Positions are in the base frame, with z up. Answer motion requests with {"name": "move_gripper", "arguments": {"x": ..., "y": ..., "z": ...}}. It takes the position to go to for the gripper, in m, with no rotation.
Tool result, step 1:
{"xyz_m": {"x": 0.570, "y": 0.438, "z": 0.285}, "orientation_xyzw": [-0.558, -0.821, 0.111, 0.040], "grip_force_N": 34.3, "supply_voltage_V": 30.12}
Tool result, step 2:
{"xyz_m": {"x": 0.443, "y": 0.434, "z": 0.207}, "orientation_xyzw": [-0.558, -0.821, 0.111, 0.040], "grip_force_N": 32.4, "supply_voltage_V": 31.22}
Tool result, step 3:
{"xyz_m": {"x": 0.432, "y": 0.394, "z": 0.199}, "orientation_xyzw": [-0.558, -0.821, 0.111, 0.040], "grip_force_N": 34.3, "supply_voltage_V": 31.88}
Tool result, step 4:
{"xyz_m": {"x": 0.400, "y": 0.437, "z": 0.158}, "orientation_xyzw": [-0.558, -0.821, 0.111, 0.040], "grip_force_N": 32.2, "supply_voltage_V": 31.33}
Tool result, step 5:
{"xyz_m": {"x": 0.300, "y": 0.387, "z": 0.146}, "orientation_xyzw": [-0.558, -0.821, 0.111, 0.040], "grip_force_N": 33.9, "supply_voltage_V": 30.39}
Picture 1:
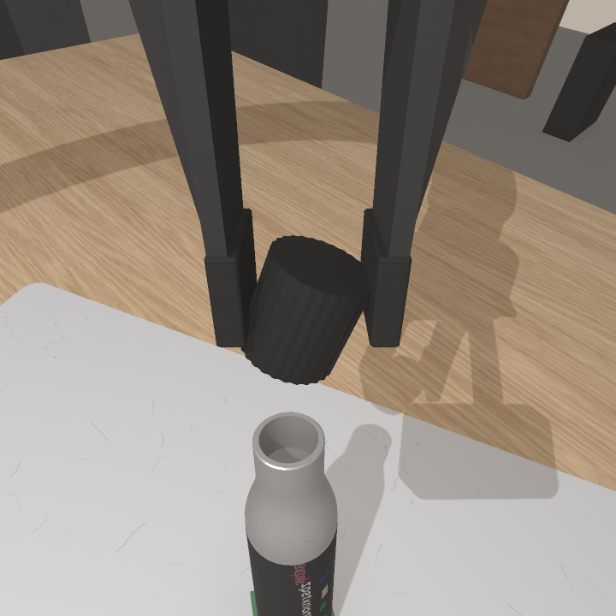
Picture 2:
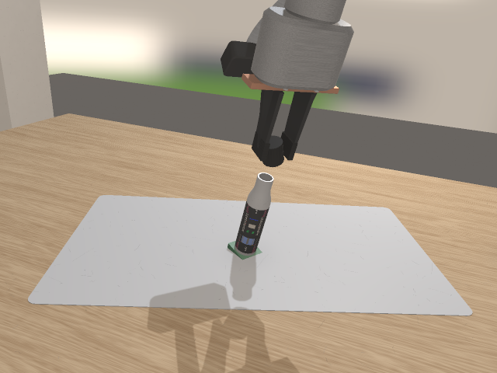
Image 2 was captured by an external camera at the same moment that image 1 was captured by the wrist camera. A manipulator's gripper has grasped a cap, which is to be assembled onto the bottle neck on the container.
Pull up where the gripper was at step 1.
{"x": 0.570, "y": 0.438, "z": 0.285}

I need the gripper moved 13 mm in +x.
{"name": "move_gripper", "arguments": {"x": 0.313, "y": 0.387, "z": 0.146}}
